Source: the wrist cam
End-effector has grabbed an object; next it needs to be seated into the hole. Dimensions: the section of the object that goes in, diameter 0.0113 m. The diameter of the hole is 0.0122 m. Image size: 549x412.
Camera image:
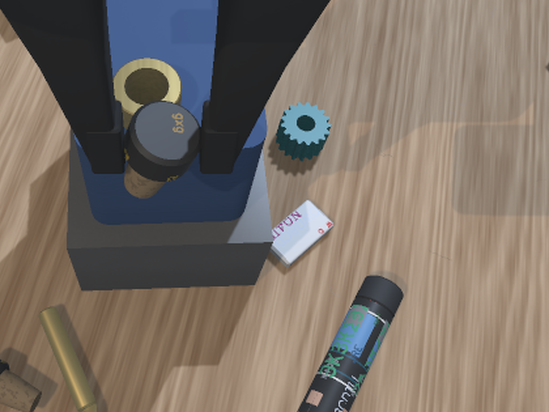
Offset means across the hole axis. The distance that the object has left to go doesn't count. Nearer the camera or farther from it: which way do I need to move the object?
Farther from it.
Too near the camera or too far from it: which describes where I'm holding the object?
Too near the camera.
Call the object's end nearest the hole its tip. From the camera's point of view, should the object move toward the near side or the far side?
Toward the far side.
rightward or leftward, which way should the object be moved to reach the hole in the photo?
rightward
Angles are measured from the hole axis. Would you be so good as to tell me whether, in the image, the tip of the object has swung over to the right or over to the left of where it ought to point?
It has swung 14° over to the left.
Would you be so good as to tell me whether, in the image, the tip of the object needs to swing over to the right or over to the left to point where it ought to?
It needs to swing 14° over to the right.
